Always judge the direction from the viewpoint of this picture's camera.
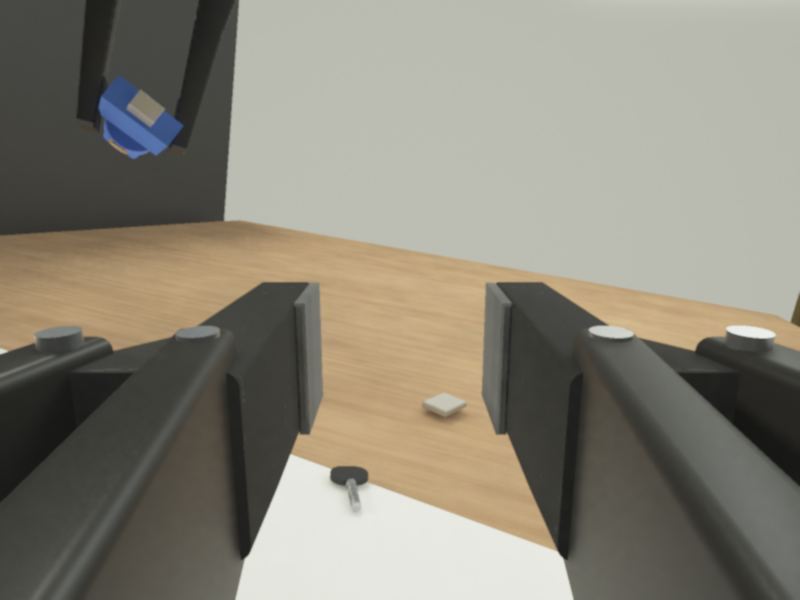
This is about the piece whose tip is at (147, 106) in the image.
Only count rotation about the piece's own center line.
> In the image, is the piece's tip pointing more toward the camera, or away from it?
toward
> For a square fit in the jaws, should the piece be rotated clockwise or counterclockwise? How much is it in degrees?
counterclockwise, 24°
